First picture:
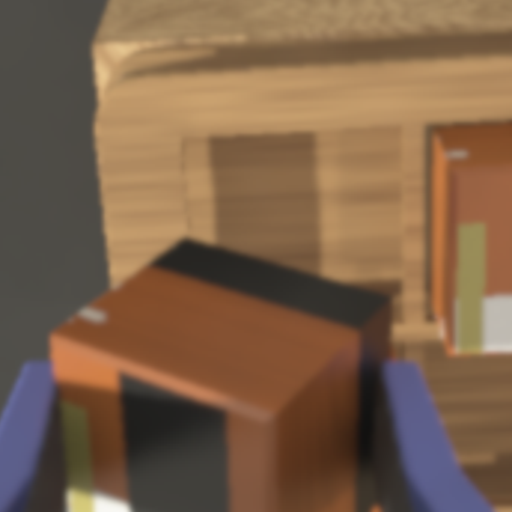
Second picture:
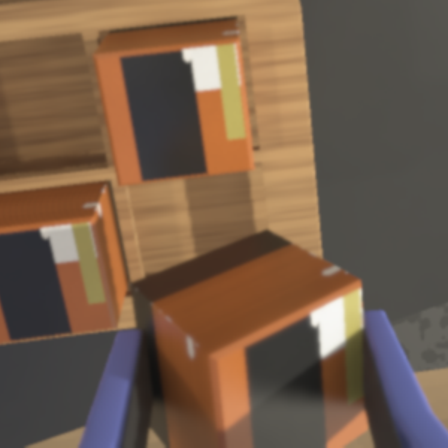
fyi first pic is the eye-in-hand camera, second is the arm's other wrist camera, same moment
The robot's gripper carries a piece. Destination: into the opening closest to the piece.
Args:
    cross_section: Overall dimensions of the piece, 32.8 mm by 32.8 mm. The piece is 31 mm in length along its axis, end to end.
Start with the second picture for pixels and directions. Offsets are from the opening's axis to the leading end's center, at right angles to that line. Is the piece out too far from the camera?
No

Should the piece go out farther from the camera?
Yes

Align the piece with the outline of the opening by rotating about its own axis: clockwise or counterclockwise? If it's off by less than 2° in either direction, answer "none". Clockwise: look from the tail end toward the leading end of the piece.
Counterclockwise

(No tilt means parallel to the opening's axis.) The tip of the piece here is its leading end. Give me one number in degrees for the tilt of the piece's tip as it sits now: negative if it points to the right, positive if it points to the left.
+31.8°

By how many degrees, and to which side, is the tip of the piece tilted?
31.8° to the left

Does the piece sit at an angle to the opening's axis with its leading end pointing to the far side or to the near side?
Far side

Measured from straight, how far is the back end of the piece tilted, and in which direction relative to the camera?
9.9°, toward the camera
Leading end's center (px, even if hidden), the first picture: [288, 362]
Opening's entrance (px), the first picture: [296, 233]
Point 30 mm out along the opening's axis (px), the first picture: [305, 314]
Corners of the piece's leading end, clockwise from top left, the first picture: [194, 240], [390, 297], [383, 484], [202, 417]
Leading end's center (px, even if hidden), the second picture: [208, 322]
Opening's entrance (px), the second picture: [201, 230]
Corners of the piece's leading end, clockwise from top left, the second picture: [132, 283], [261, 232], [271, 354], [151, 418]
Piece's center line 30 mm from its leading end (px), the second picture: [295, 395]
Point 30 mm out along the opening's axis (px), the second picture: [197, 297]
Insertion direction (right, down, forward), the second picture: [-0.07, -0.32, 0.95]
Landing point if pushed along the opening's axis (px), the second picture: [211, 223]
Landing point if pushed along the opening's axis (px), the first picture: [279, 243]

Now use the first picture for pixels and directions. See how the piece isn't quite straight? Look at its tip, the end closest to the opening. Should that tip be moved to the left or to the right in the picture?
Left

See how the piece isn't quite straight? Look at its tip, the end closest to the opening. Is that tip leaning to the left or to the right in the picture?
Right

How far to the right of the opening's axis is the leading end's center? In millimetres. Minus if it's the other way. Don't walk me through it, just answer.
-3.0

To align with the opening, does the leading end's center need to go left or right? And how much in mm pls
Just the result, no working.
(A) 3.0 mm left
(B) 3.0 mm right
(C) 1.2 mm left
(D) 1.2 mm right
B
